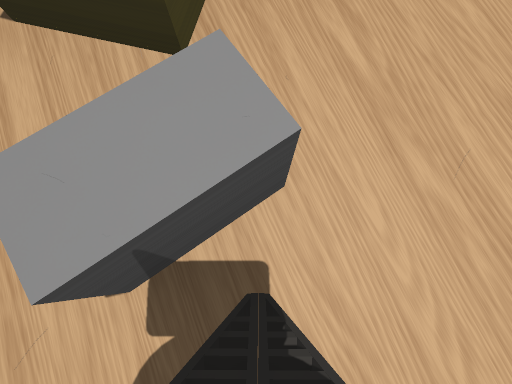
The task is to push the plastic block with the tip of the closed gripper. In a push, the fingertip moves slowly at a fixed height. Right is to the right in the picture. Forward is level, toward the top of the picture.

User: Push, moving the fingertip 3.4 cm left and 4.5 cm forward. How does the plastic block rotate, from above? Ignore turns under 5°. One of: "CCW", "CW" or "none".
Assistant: none

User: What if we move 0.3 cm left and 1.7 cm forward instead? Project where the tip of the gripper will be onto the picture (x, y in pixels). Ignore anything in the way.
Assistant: (251, 261)
